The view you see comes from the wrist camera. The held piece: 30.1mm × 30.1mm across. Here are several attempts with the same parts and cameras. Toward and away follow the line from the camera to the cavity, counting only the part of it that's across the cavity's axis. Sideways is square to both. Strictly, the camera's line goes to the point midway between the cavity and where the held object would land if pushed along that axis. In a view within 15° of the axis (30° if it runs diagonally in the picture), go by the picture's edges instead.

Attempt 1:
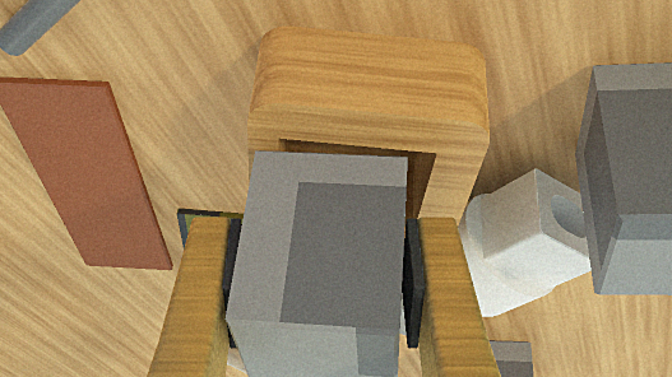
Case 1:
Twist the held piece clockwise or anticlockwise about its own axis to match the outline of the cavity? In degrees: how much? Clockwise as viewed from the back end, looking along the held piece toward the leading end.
7 degrees clockwise

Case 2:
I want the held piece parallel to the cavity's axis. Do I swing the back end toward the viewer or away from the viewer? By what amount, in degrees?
1 degree toward

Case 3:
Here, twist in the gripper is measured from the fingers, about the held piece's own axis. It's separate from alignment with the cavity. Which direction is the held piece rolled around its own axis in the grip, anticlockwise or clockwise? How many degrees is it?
4 degrees anticlockwise

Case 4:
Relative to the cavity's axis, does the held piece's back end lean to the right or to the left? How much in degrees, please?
1 degree left

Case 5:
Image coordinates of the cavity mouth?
(350, 190)

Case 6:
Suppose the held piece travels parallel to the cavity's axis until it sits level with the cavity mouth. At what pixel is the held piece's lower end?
(335, 189)

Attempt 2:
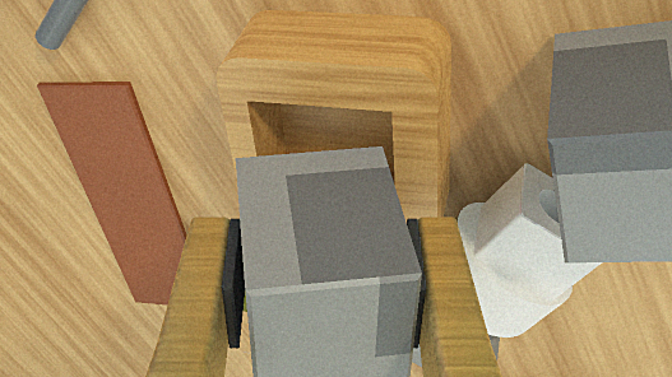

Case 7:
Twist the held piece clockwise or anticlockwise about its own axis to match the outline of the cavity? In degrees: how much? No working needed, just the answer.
5 degrees anticlockwise

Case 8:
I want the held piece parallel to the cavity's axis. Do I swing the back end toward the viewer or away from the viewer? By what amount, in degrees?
8 degrees away

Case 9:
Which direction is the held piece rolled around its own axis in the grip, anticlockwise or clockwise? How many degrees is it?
0 degrees

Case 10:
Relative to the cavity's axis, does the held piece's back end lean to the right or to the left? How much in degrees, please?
21 degrees right

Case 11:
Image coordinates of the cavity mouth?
(324, 164)

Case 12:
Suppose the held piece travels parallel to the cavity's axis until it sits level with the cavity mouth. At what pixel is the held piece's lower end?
(320, 178)

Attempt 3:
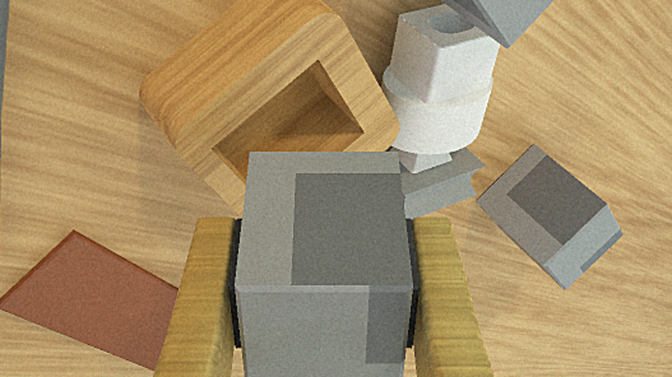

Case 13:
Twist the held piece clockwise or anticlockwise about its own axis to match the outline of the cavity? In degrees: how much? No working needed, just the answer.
27 degrees anticlockwise

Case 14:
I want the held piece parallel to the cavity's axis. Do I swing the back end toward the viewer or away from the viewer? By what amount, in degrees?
19 degrees away

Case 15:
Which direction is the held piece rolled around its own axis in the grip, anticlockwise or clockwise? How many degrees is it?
0 degrees

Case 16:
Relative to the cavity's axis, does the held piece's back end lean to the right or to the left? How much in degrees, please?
26 degrees left

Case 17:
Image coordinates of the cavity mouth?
(293, 140)

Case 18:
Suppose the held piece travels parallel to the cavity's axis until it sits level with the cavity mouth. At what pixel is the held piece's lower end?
(270, 141)

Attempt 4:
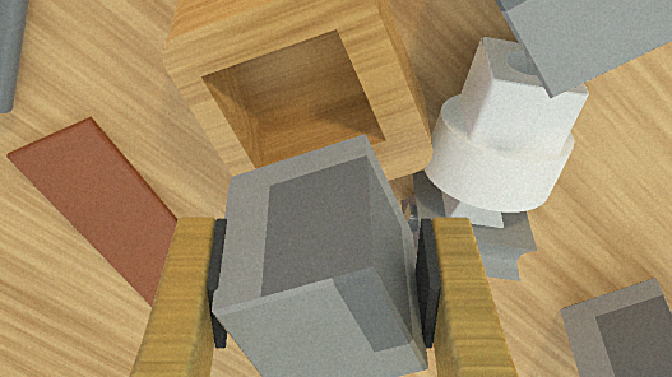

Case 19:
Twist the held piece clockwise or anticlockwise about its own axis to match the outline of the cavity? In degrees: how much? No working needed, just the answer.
0 degrees

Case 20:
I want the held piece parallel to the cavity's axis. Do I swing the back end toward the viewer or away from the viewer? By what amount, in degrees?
0 degrees

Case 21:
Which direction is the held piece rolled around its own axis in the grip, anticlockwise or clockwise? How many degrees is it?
22 degrees anticlockwise

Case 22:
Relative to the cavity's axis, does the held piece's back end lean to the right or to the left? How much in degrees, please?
0 degrees

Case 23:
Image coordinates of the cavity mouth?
(296, 109)

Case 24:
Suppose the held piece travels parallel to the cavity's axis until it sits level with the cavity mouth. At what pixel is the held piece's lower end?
(324, 154)
